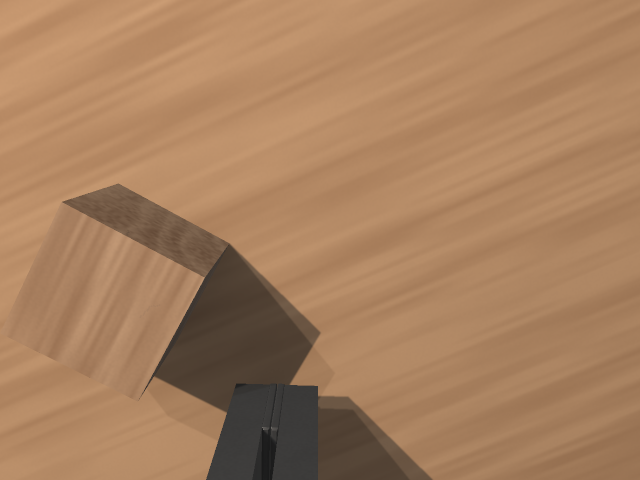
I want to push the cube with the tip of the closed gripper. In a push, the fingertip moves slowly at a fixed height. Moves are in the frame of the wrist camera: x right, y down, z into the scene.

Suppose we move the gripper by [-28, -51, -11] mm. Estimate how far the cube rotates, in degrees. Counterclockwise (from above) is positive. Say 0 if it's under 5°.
28
